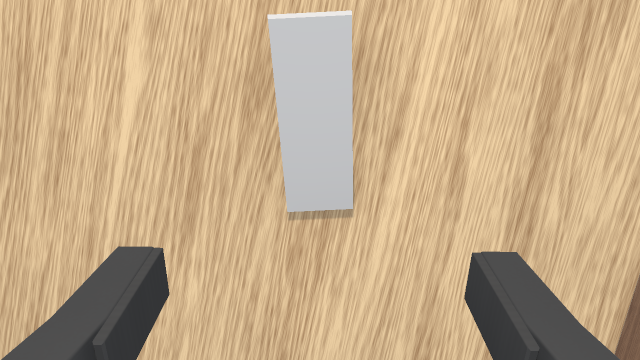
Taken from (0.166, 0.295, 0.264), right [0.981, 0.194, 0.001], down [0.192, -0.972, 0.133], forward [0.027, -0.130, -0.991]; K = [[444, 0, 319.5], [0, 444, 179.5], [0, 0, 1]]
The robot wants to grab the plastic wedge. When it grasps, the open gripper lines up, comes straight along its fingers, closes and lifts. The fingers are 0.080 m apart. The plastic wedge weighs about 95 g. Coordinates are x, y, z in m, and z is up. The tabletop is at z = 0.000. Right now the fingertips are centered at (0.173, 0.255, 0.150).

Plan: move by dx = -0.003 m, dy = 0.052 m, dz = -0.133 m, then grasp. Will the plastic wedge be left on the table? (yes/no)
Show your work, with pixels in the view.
Open fingertips: (258, 97) and (404, 100)
Their height above the table: 0.017 m
Way in: clear.
The fingers overlap it by 0.015 m from their tips.
Width at the pads: 0.039 m
Once gripped, the pads press on it head-on.
Weight: about 95 g
Center of mass: (314, 95)
The pads can hold that.
Answer: no

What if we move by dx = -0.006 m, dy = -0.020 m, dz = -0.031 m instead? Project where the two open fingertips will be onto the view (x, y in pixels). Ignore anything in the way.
(171, 294) and (406, 297)

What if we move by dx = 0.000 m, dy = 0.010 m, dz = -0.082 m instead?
(233, 187) and (412, 190)

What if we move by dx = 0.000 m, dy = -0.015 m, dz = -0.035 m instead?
(195, 277) and (424, 280)

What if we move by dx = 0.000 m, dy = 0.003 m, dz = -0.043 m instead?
(209, 222) and (430, 225)

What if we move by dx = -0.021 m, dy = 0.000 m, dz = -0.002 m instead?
(94, 253) and (390, 258)

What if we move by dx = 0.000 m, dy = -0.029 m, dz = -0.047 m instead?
(198, 300) and (408, 303)

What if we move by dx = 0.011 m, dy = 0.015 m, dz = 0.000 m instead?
(216, 225) and (520, 229)

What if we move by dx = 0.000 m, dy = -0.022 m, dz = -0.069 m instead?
(214, 265) and (401, 268)
